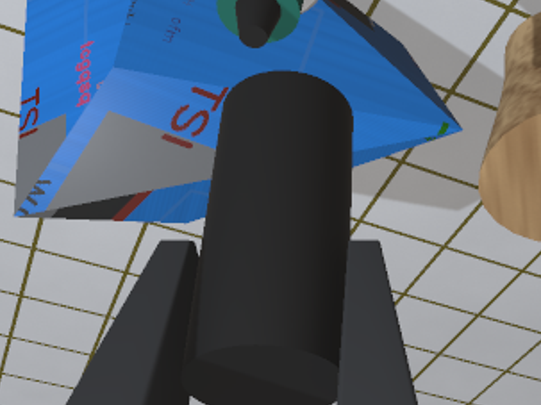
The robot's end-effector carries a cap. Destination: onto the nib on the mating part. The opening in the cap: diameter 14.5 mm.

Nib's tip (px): (253,37)
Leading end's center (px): (288,116)
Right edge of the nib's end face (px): (267,39)
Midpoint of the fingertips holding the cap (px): (276,267)
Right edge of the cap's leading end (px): (352,125)
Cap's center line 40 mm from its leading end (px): (265,379)
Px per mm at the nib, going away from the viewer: 5.5
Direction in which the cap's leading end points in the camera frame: [-0.02, -0.79, 0.61]
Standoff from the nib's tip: 10 mm
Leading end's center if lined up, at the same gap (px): (244,84)
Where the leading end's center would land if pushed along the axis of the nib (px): (294,68)

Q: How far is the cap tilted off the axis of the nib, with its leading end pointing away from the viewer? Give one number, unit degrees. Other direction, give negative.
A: -3

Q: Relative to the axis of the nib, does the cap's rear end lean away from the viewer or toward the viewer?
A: Away

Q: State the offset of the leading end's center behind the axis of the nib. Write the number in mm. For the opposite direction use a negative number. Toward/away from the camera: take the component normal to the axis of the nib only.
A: 4

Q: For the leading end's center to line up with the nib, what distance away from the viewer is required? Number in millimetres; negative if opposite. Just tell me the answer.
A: -4

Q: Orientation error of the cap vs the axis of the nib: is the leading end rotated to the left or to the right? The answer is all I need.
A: Left

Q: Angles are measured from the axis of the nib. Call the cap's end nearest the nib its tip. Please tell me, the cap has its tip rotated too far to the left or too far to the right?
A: Too far to the left.
